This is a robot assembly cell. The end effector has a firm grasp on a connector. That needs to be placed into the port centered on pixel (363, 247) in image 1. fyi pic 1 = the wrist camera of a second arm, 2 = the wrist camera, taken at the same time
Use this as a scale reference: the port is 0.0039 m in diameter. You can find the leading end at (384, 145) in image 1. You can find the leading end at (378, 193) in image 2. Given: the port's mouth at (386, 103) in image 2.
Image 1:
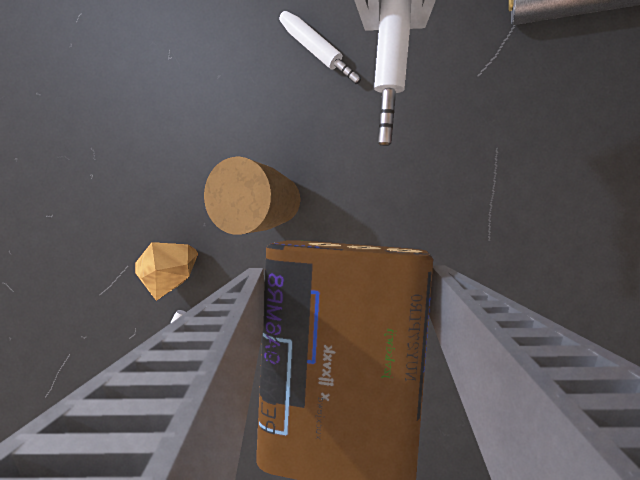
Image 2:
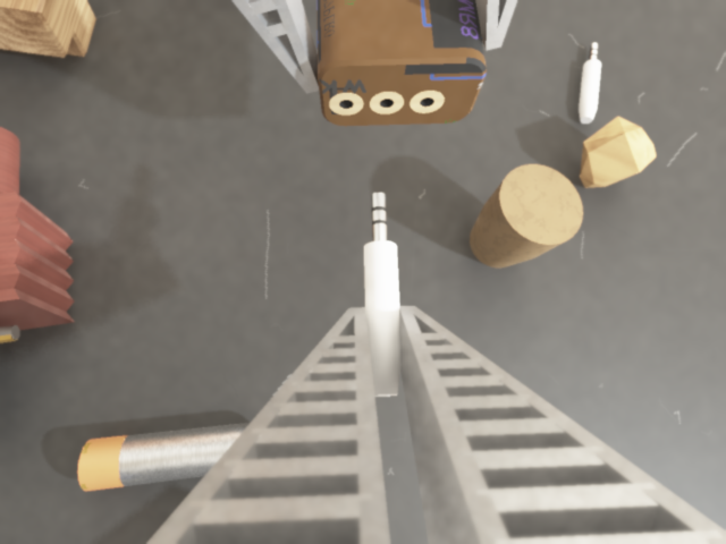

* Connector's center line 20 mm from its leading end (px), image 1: (391, 64)
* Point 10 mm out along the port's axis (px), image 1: (366, 210)
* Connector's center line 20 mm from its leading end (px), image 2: (380, 271)
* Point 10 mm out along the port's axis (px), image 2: (388, 136)
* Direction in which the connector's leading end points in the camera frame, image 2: [-0.02, -0.95, 0.31]
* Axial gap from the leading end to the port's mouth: 26.9 mm
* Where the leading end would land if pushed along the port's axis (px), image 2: (372, 100)
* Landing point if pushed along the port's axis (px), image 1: (377, 248)
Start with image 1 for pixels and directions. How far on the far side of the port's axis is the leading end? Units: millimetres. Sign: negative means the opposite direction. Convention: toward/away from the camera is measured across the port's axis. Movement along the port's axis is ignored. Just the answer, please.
-1.4
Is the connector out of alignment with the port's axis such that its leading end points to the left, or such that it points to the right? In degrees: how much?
1° left
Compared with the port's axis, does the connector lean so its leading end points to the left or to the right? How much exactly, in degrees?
1° left
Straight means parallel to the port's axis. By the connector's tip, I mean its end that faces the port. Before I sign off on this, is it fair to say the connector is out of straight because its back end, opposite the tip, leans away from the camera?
No
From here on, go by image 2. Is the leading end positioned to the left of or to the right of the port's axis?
Left
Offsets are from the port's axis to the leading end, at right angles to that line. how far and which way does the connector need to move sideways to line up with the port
3.6 mm right
